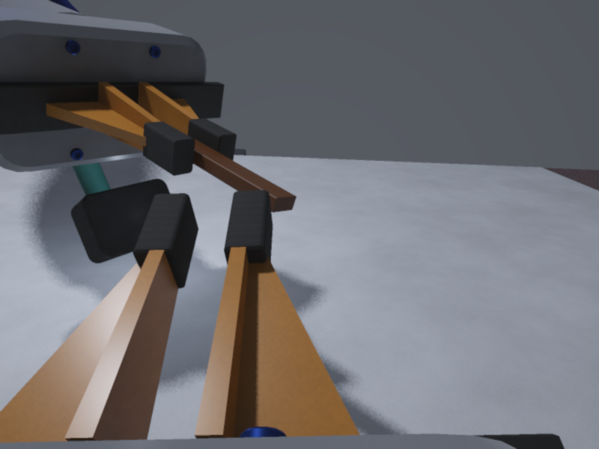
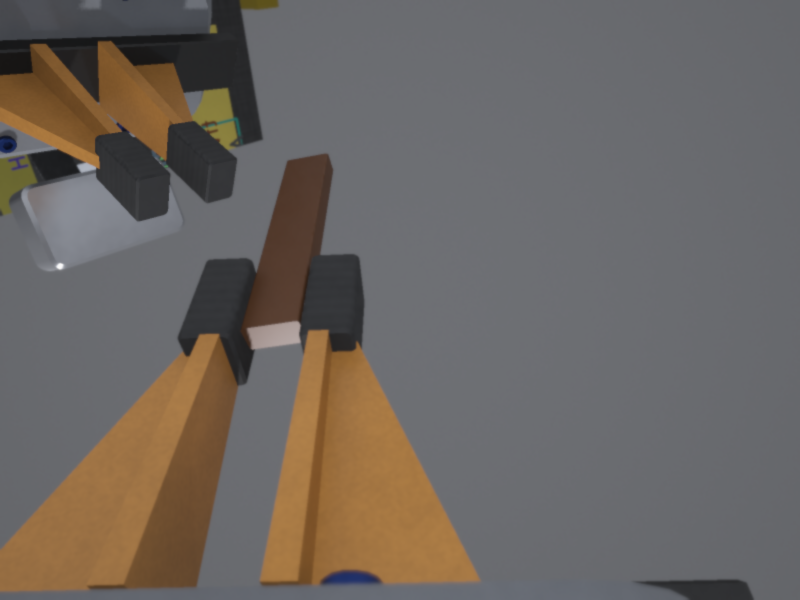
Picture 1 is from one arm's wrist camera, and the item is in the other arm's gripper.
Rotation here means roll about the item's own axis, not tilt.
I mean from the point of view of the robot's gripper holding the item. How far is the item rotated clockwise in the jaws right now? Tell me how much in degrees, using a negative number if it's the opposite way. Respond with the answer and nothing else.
-9

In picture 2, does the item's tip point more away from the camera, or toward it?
Away
